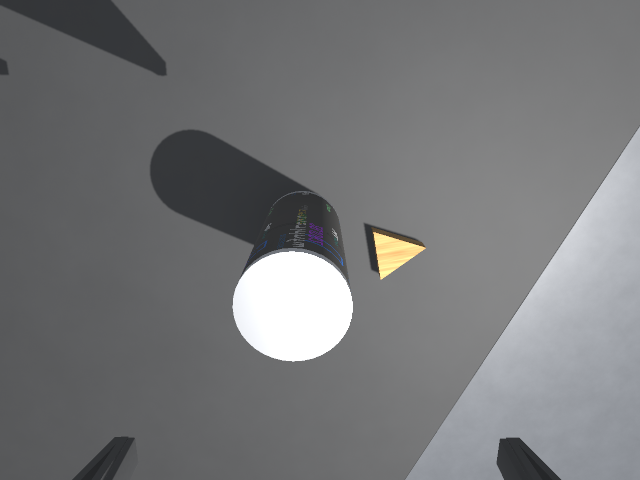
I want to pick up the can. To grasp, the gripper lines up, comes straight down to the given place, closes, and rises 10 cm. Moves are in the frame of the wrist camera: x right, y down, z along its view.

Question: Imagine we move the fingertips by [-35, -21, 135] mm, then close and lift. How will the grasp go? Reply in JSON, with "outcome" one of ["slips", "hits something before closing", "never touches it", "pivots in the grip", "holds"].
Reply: {"outcome": "hits something before closing"}
